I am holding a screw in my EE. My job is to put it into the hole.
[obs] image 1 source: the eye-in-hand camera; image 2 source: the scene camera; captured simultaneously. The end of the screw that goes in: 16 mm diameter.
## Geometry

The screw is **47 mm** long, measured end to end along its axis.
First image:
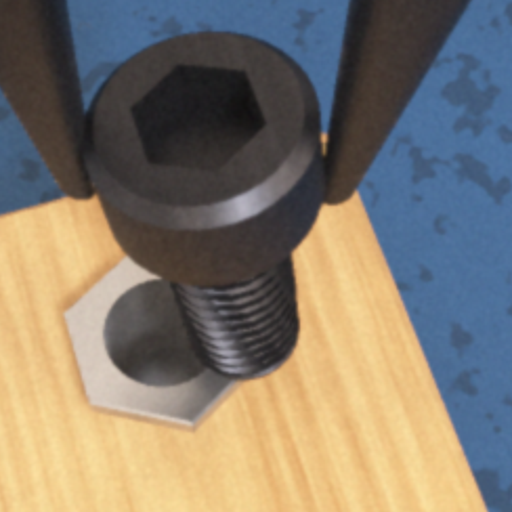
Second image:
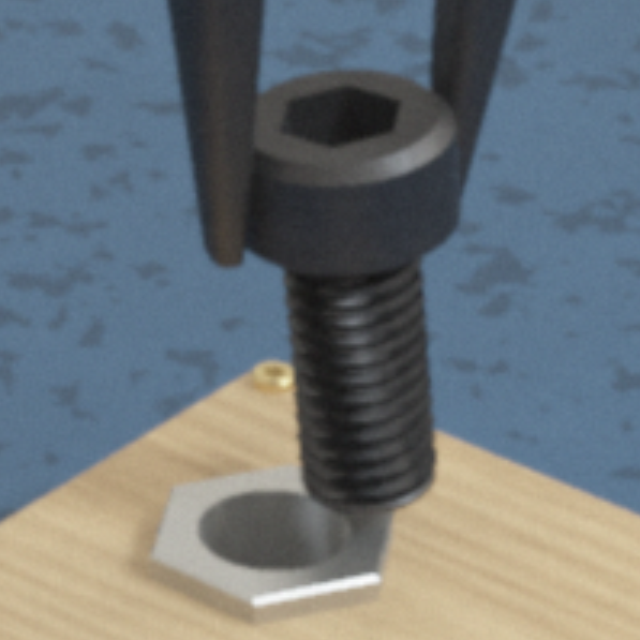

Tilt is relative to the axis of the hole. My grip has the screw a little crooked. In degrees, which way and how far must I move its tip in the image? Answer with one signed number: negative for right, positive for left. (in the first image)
6°

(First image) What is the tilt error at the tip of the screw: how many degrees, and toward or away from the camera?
2° toward the camera

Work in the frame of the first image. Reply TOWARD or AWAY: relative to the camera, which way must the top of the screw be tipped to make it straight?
TOWARD

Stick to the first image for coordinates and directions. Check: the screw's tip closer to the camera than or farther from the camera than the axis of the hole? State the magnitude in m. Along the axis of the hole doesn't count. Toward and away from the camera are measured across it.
closer, 0.003 m

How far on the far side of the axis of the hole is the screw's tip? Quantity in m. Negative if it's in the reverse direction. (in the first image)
-0.003
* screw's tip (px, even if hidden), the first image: (244, 332)
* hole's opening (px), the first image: (163, 331)
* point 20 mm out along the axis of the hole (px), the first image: (152, 263)
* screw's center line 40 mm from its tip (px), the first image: (206, 159)
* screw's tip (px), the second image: (369, 479)
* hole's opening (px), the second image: (273, 530)
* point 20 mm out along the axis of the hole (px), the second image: (277, 377)
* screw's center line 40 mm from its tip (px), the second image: (345, 174)
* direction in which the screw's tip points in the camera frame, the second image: [0.05, 0.82, 0.56]
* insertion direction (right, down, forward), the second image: [-0.05, 0.84, 0.54]
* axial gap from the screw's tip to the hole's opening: 0.004 m
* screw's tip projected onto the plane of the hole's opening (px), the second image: (368, 508)
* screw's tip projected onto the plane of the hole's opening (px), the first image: (244, 344)
